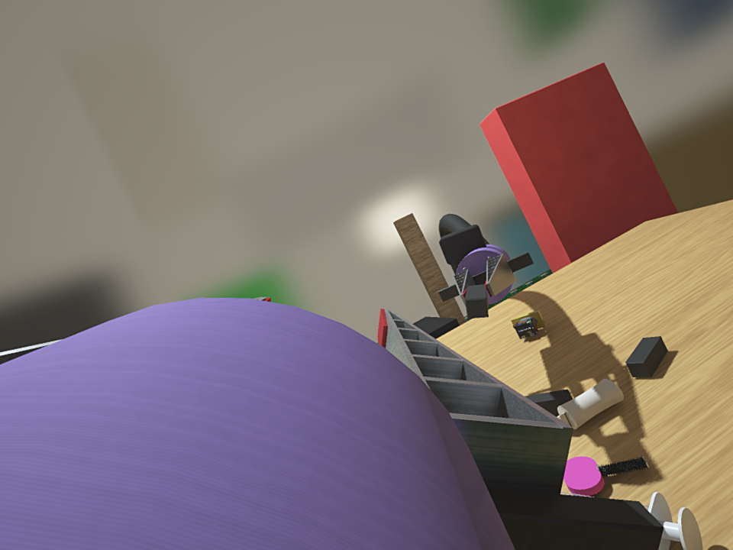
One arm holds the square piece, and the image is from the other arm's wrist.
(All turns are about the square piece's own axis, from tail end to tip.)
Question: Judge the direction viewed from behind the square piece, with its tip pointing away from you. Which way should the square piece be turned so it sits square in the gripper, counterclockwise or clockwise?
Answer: Clockwise

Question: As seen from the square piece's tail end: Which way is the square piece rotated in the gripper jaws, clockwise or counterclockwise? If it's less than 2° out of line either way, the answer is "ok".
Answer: Counterclockwise

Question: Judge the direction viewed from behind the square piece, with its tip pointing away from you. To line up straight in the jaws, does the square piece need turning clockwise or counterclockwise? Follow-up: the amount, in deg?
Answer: 18.3° clockwise

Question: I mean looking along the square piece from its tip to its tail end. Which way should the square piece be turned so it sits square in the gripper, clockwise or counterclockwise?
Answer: Counterclockwise
